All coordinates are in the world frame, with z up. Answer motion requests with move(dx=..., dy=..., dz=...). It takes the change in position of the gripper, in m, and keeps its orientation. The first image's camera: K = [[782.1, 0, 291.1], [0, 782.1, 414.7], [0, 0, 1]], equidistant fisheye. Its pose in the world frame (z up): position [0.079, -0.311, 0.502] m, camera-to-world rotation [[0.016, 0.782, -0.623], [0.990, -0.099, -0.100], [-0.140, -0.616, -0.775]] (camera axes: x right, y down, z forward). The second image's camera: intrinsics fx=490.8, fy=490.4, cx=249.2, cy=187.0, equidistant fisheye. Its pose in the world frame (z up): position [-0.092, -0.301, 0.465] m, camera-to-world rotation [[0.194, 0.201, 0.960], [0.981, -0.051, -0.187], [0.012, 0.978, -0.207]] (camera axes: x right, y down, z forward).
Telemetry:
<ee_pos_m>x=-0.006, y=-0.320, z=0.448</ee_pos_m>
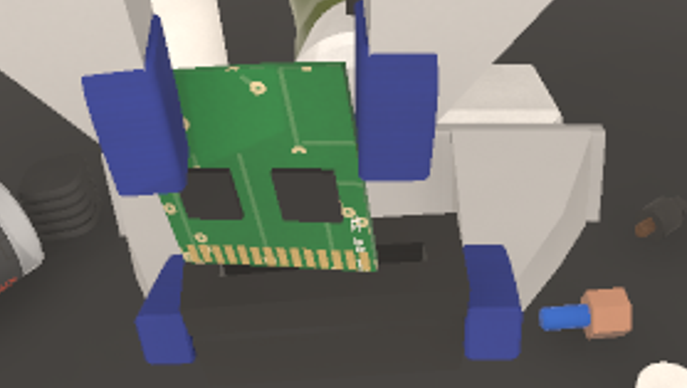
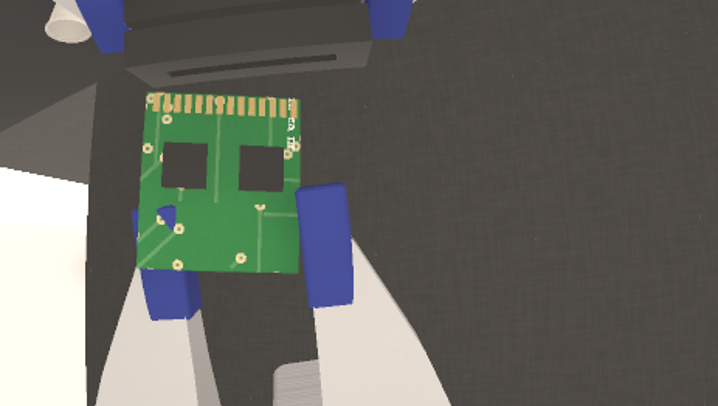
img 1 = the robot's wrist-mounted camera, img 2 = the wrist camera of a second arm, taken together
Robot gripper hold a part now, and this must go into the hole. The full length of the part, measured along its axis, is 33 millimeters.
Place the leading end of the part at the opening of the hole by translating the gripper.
move(dx=-0.004, dy=0.006, dz=-0.004)
